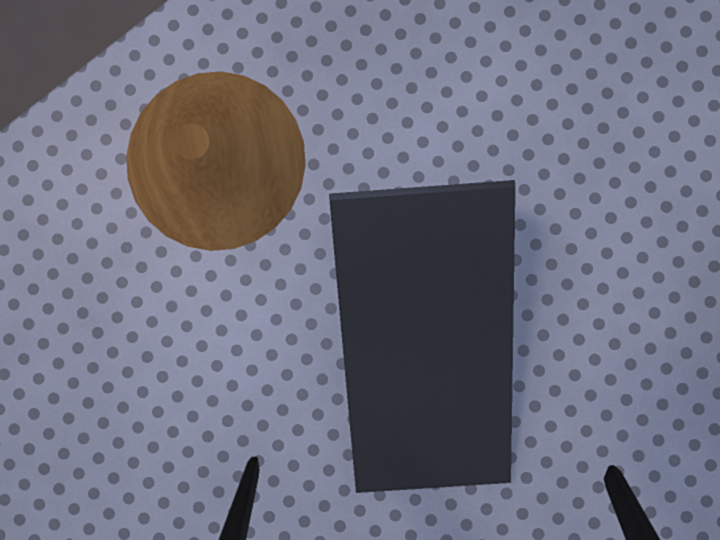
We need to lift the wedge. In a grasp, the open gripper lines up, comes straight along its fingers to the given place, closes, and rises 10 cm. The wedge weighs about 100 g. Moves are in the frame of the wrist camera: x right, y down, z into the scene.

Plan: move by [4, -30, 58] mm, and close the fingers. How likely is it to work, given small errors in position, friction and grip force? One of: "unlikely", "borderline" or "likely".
likely
